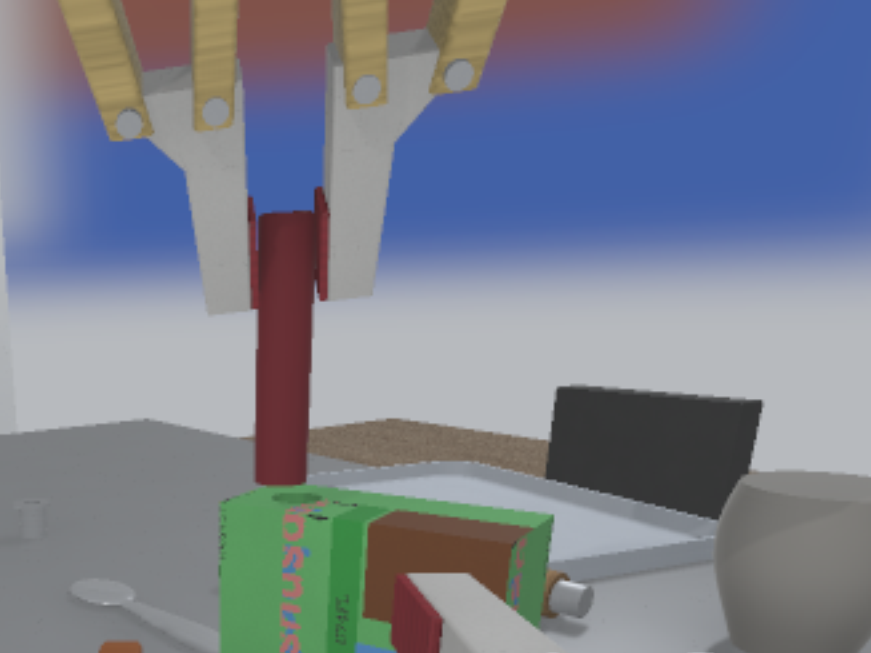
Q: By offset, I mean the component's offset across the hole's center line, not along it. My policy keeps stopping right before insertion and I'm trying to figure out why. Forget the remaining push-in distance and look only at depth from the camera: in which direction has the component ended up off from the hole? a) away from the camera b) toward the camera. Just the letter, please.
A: b

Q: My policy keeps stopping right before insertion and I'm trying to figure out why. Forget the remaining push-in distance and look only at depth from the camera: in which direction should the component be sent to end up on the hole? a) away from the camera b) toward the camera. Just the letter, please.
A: a

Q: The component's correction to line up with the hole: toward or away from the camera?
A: Away

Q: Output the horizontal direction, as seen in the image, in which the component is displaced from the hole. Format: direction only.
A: left
